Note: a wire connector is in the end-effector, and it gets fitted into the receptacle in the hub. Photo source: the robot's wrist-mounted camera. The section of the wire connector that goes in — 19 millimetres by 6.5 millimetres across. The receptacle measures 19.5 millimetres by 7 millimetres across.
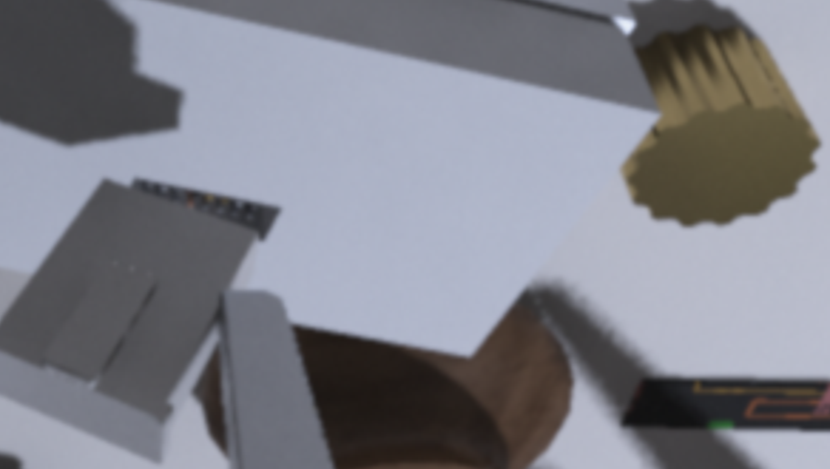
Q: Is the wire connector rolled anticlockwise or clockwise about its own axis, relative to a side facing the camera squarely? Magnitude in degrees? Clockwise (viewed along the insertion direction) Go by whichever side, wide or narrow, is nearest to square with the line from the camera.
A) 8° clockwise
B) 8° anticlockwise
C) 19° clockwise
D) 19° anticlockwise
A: D

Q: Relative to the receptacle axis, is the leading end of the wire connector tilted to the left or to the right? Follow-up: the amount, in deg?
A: right, 24°

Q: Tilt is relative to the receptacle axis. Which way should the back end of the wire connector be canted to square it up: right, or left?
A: It should be canted right.

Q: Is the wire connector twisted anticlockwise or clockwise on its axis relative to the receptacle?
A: anticlockwise

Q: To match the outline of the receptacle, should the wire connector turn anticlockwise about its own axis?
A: no

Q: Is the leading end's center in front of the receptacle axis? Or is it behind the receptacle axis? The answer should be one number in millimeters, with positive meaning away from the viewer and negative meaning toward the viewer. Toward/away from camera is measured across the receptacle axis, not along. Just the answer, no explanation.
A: -11

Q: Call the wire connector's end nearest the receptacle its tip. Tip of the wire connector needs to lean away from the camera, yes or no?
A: No
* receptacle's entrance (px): x=200, y=210
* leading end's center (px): x=179, y=223
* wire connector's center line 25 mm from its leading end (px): x=79, y=382
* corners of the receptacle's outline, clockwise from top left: x=133, y=177, x=282, y=207, x=264, y=241, x=119, y=213
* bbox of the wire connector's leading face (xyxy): [103, 176, 260, 271]
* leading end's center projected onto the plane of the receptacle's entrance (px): x=178, y=149
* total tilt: 25°
